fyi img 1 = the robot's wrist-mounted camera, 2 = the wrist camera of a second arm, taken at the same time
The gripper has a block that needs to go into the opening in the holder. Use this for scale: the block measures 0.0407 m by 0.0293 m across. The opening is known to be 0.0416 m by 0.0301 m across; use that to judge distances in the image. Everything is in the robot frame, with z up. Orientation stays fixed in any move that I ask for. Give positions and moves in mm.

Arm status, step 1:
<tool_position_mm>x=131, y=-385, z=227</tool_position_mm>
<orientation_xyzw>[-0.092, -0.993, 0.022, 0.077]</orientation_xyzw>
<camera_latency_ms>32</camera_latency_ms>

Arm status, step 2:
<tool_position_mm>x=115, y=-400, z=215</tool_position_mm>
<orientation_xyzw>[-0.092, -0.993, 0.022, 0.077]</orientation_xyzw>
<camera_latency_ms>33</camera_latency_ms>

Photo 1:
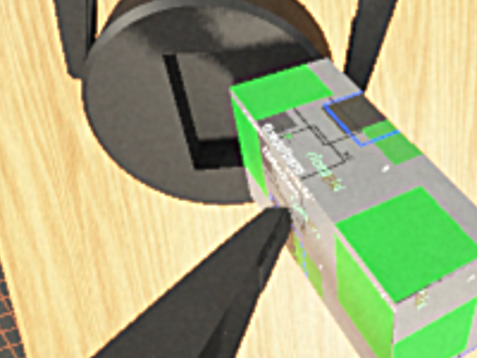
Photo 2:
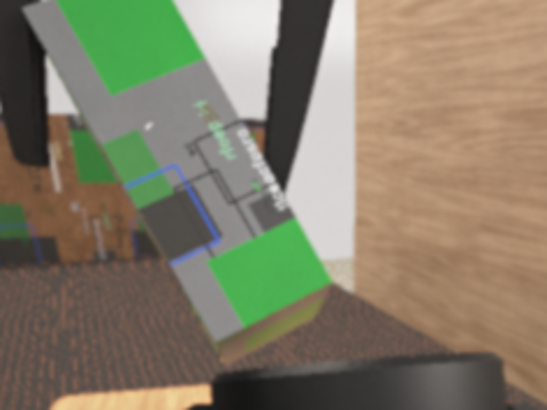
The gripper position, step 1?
x=131, y=-385, z=227

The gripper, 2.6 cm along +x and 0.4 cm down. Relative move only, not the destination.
x=26, y=0, z=-4
